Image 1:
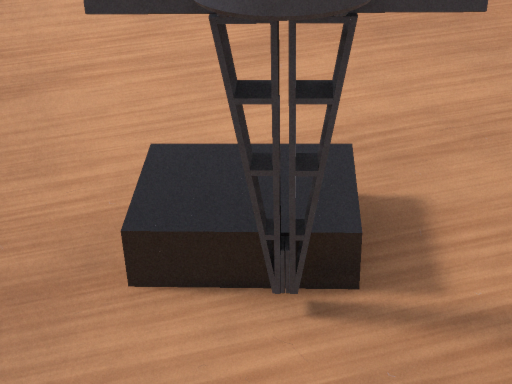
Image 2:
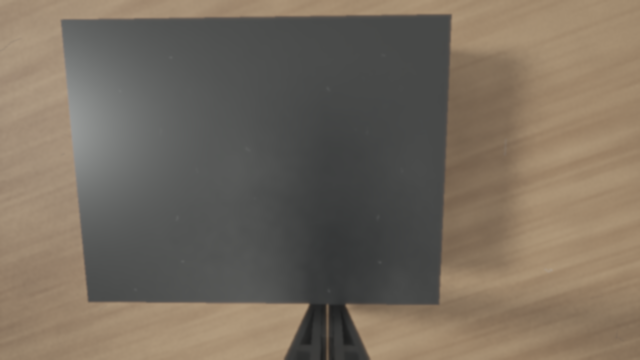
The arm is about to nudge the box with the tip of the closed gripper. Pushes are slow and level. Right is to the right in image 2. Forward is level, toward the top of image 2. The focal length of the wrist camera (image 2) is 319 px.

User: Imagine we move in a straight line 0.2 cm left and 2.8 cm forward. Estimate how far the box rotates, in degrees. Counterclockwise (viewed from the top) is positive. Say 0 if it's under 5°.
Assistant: 6

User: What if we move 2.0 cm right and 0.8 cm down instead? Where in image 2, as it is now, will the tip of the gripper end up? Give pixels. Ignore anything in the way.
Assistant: (384, 300)

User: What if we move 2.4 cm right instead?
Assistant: (398, 312)

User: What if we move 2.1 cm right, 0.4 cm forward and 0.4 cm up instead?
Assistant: (393, 306)

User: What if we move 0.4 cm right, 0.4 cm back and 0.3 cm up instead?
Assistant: (338, 329)

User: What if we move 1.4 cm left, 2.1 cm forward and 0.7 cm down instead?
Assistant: (286, 242)

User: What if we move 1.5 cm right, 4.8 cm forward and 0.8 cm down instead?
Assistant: (373, 165)
